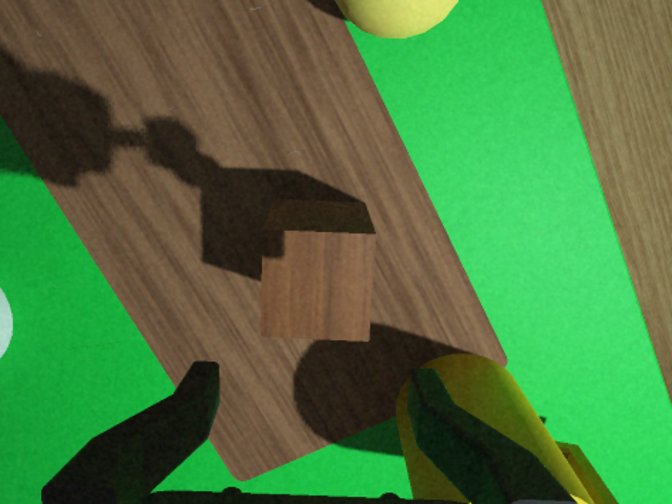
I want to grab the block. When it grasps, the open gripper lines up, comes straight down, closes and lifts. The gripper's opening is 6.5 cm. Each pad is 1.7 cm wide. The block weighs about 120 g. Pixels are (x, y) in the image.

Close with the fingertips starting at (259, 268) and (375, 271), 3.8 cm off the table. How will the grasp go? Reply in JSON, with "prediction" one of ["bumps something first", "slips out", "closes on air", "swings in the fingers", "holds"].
{"prediction": "holds"}
